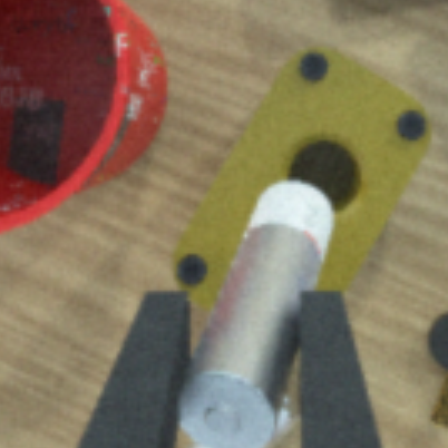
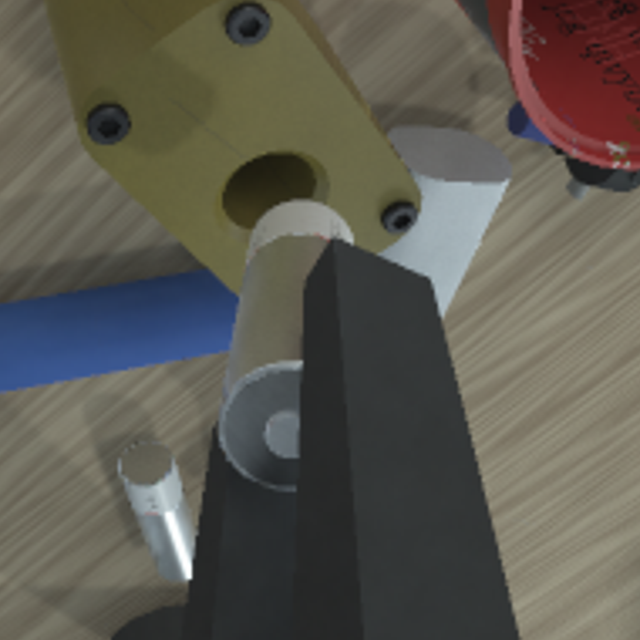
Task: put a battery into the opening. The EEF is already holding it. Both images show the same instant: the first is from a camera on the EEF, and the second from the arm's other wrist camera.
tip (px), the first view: [295, 214]
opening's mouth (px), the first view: [325, 178]
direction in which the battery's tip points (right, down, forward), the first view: [0.20, -0.34, 0.92]
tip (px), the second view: [301, 249]
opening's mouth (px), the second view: [272, 198]
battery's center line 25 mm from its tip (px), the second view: [297, 324]
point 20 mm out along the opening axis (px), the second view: [313, 286]
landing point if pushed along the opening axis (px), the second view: [259, 159]
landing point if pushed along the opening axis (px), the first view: [294, 205]
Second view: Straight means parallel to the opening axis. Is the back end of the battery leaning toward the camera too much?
Yes
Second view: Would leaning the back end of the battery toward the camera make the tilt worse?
Yes
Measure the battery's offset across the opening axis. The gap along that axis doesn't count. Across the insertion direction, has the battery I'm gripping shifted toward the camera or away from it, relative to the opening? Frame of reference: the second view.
It has shifted toward the camera.
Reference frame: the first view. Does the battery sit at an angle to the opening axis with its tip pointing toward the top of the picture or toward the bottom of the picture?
up
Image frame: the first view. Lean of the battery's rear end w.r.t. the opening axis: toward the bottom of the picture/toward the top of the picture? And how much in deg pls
27 deg down
